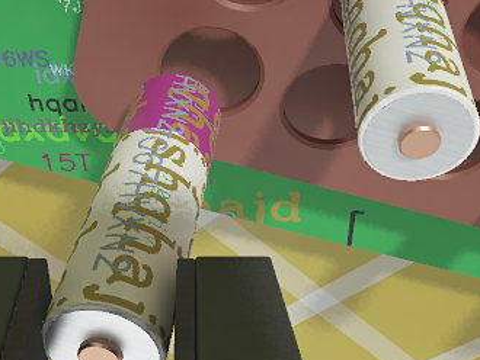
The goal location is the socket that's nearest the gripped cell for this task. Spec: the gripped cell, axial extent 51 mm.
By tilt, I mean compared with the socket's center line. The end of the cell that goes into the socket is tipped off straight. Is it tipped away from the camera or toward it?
away
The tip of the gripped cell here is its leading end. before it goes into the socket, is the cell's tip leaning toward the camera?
no
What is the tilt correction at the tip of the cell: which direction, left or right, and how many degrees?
Left, 5°
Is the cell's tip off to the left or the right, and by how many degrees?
The right, 5°
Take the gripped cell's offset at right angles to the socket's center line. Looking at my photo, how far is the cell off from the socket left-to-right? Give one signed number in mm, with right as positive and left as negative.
-5 mm
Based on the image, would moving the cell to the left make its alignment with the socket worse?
Yes
